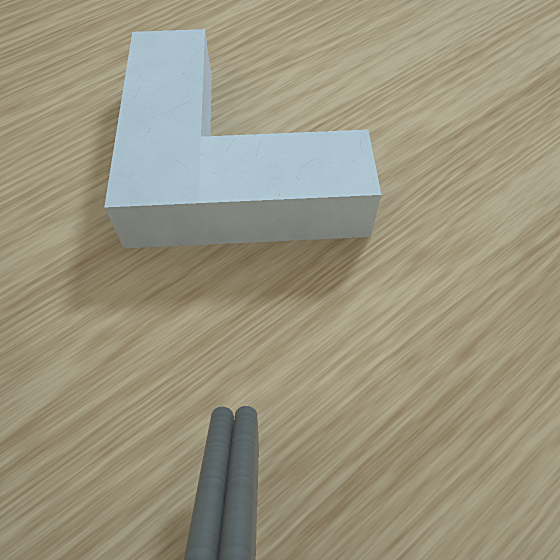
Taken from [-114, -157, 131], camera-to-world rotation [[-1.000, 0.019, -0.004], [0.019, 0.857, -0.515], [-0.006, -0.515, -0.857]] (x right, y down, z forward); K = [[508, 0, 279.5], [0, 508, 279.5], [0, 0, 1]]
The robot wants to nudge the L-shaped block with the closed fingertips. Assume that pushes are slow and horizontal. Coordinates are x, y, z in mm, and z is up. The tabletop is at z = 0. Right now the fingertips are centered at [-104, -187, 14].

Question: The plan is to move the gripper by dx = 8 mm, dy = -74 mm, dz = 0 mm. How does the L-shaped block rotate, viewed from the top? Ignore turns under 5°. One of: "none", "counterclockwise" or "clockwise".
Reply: none

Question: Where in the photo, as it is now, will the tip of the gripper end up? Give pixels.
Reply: [214, 187]

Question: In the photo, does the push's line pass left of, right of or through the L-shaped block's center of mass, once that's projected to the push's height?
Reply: Through it

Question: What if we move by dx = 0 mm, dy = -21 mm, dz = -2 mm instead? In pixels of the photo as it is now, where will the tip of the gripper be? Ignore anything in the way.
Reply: [238, 349]

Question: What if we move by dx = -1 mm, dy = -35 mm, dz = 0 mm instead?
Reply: [244, 296]

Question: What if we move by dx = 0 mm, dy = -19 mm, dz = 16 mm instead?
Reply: [231, 325]

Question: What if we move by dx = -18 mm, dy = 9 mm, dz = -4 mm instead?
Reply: [315, 473]

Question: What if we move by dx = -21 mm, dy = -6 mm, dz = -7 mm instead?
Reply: [325, 415]

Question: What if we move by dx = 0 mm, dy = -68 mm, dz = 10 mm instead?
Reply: [238, 178]
